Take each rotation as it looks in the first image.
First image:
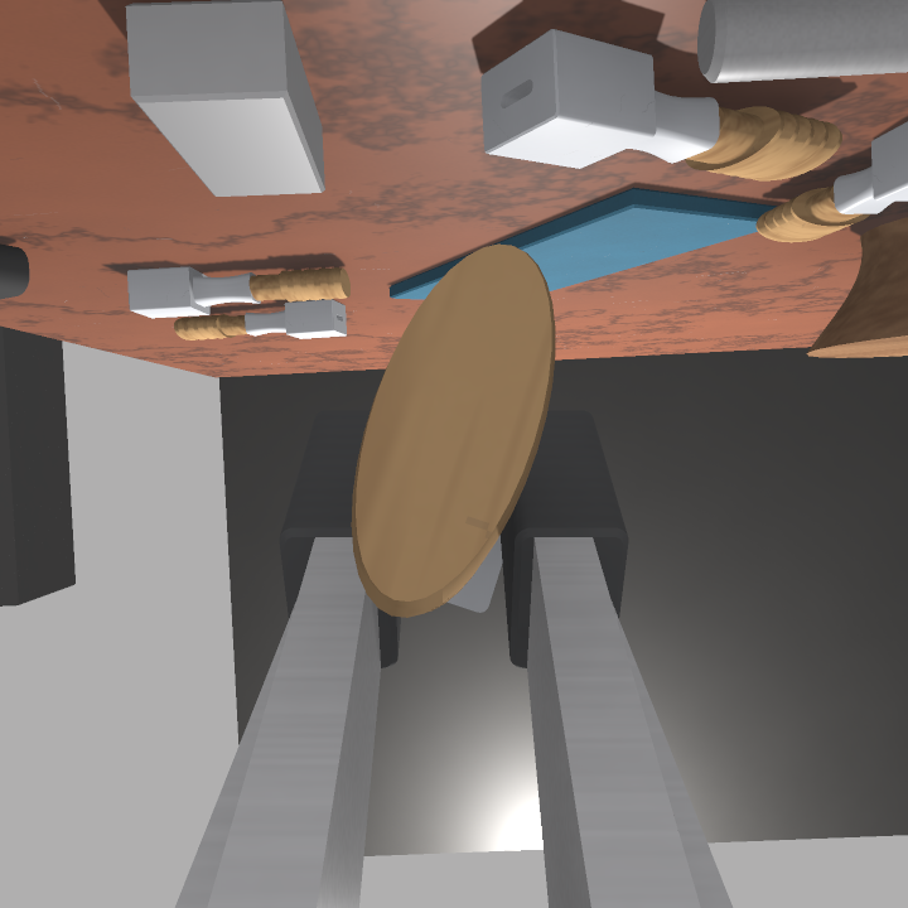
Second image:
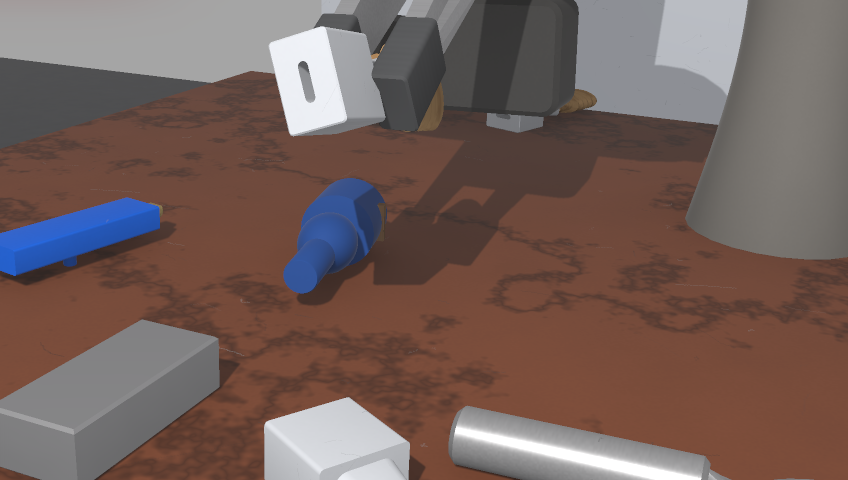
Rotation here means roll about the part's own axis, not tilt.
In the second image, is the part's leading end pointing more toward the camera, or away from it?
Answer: Toward
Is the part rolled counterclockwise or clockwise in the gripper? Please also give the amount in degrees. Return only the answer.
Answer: Clockwise, 18°
